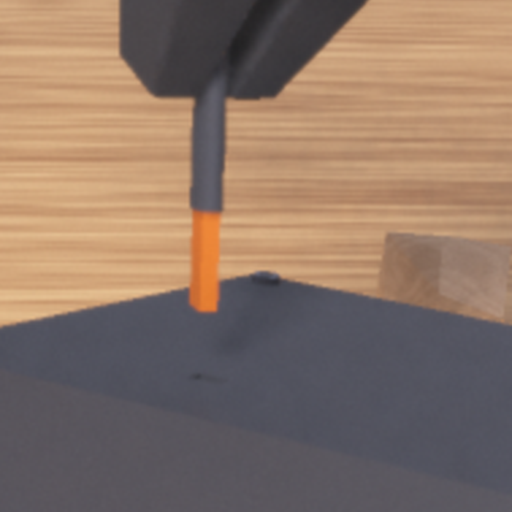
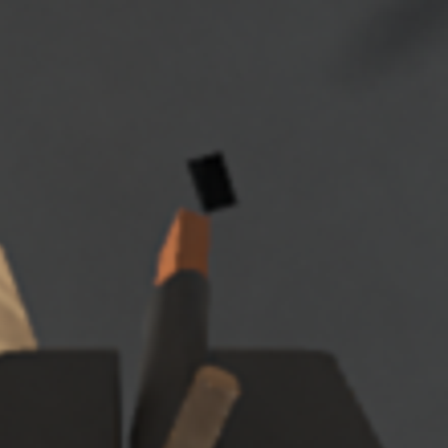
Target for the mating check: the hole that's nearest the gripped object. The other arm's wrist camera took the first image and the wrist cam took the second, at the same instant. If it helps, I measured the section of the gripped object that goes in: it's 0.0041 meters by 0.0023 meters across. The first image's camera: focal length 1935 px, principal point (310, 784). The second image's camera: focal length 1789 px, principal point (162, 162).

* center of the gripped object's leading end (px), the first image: (203, 307)
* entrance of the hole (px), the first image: (208, 378)
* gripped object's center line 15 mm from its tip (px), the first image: (207, 184)
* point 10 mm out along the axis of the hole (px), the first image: (213, 300)
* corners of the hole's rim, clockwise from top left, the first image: (187, 376), (200, 373), (230, 380), (217, 384)
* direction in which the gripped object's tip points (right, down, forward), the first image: [-0.06, 0.89, 0.45]
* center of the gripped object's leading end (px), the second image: (185, 236)
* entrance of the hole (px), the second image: (212, 182)
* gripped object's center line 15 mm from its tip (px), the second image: (176, 328)
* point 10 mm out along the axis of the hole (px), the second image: (214, 233)
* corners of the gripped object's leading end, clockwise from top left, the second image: (181, 206), (210, 217), (190, 266), (160, 255)
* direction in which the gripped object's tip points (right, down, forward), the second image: [0.05, -0.35, 0.93]
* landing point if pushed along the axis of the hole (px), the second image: (185, 189)
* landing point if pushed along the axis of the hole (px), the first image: (198, 381)

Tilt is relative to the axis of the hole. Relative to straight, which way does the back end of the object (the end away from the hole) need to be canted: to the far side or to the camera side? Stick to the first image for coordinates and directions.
Far side

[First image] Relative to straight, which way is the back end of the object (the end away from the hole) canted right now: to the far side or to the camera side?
Camera side

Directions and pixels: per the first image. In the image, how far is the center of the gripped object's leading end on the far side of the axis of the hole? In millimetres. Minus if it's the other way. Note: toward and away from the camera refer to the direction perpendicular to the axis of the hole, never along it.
-1.7

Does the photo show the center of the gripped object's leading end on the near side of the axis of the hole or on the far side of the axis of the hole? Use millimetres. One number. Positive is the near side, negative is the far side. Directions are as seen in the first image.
1.7

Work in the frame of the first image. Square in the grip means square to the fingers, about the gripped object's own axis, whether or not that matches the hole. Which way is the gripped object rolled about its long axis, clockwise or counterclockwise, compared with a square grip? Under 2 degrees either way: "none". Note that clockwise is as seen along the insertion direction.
clockwise

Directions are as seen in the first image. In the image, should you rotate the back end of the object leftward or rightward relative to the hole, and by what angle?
Rightward, 2°

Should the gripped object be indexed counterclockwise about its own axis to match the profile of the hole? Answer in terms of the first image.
yes

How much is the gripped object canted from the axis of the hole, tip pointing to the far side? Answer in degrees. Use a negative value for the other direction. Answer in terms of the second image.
0

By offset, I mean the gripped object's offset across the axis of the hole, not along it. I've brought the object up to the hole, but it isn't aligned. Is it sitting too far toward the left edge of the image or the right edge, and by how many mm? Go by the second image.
The left edge, 2.1 mm
